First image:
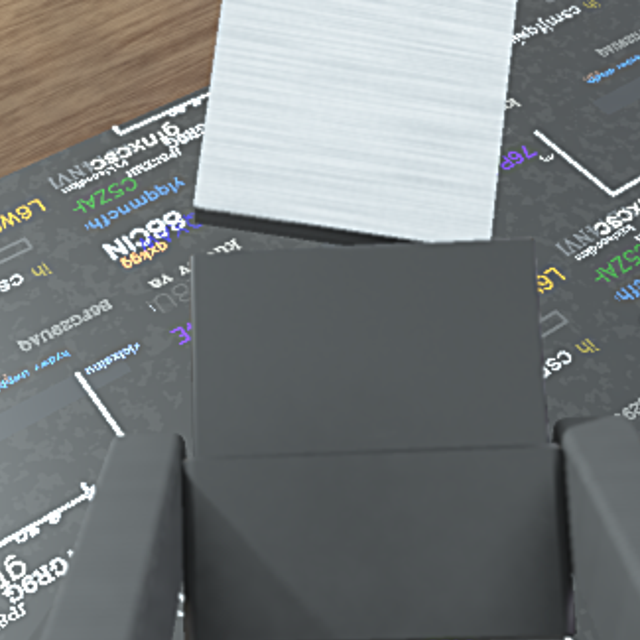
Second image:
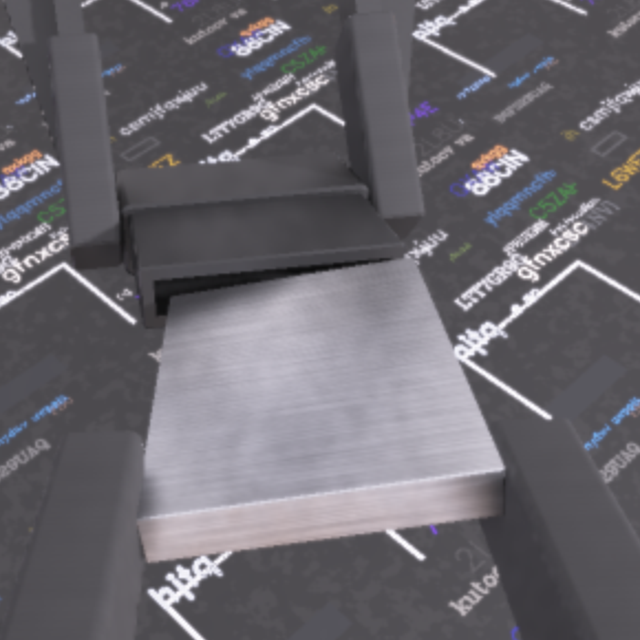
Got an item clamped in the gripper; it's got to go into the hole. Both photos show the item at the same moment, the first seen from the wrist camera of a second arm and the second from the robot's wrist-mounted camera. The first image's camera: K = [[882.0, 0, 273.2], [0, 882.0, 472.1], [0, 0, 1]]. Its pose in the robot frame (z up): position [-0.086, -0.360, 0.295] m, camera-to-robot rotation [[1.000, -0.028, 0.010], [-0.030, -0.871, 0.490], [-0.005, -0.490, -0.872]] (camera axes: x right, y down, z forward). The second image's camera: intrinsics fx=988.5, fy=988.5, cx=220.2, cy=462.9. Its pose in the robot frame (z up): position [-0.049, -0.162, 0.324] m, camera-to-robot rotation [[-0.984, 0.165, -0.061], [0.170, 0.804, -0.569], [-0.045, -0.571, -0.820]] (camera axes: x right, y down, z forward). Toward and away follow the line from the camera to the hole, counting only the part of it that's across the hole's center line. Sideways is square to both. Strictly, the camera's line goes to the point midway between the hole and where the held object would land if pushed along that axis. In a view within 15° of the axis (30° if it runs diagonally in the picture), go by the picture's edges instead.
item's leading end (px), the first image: [339, 237]
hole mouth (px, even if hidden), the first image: [358, 259]
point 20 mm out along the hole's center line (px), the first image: [352, 120]
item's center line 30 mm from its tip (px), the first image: [365, 28]
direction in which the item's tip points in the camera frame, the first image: [-0.13, 0.99, -0.09]
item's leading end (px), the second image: [292, 294]
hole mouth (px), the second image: [274, 286]
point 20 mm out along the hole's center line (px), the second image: [299, 338]
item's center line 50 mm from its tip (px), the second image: [311, 449]
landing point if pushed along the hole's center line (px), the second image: [288, 286]
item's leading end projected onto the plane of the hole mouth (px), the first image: [340, 261]
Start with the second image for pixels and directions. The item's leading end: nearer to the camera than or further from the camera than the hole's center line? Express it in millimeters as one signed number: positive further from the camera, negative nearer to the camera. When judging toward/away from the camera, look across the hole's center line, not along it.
1
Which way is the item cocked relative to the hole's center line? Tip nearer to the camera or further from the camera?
further
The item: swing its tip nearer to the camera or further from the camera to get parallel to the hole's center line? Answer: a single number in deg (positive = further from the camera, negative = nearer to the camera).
-5
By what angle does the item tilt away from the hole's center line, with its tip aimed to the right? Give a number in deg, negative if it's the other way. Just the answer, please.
8
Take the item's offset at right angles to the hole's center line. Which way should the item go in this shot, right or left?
It should go left.
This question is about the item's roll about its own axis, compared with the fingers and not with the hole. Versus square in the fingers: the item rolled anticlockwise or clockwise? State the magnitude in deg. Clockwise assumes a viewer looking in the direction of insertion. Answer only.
anticlockwise, 8°
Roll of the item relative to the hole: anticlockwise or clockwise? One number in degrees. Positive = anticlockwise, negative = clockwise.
8
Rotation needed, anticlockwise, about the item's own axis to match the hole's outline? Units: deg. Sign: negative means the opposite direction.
-8
